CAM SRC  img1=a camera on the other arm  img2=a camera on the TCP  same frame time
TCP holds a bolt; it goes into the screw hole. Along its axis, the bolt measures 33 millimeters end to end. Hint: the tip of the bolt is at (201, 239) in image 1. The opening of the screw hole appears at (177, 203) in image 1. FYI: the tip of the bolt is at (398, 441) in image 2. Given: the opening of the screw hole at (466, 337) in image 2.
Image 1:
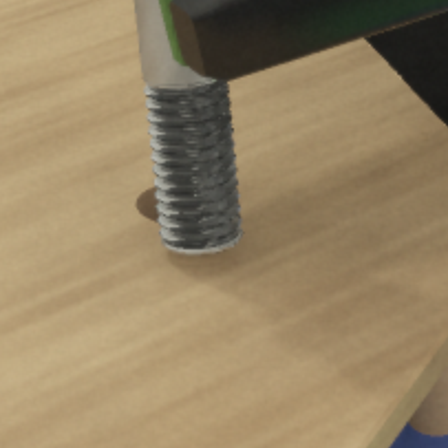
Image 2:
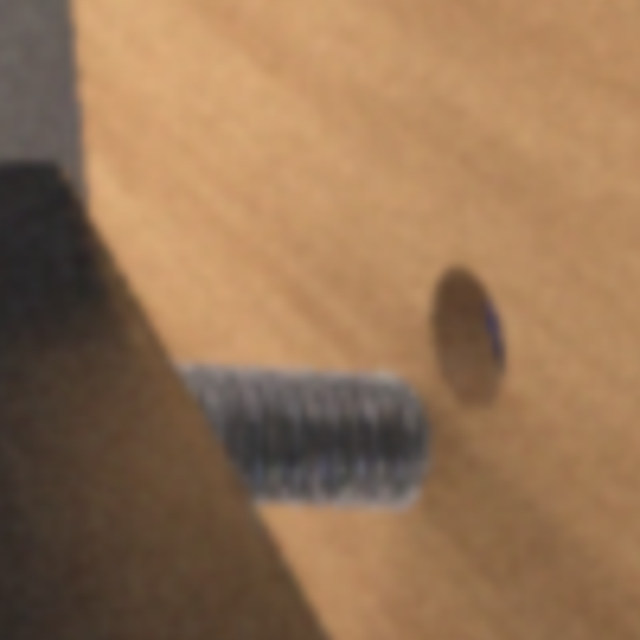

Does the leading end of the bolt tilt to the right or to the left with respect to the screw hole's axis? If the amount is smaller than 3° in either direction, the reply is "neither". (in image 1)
right
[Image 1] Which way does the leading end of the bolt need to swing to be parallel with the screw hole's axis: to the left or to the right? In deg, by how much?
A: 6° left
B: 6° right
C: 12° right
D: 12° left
A
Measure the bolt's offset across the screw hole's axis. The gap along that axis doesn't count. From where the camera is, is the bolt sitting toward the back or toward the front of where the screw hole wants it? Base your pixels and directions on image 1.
front
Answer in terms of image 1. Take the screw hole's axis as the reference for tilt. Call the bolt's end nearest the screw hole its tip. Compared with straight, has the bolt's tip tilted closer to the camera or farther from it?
Closer to the camera.
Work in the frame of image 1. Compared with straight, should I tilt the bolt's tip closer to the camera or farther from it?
Farther from the camera.
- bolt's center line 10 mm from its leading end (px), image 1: (191, 140)
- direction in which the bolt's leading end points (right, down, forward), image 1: [0.12, 0.91, 0.39]
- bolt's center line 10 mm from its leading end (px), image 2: (250, 434)
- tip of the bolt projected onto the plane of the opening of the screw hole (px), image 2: (419, 439)
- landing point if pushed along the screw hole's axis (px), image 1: (201, 252)
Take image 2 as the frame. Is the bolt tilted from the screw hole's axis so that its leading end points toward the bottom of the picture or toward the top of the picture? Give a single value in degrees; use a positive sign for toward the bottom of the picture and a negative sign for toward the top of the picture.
8
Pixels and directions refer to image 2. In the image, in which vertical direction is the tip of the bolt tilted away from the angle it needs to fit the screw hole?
Down
